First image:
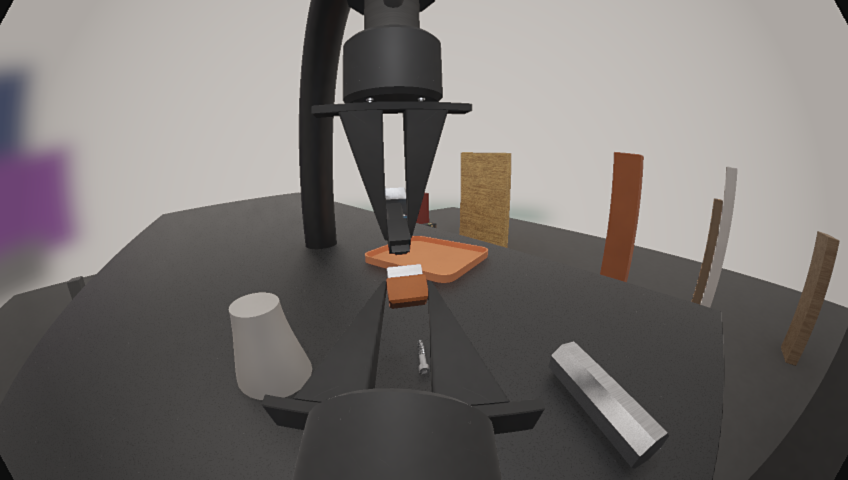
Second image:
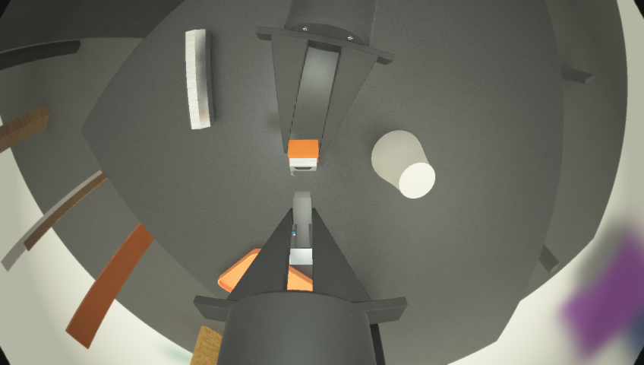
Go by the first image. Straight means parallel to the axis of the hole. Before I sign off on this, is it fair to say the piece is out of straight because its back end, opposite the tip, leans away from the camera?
Yes
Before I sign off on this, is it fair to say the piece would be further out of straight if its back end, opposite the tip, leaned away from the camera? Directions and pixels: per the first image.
Yes
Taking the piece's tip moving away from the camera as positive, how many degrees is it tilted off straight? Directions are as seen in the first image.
-9°
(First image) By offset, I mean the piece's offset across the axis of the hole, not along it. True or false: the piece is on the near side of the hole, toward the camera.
False
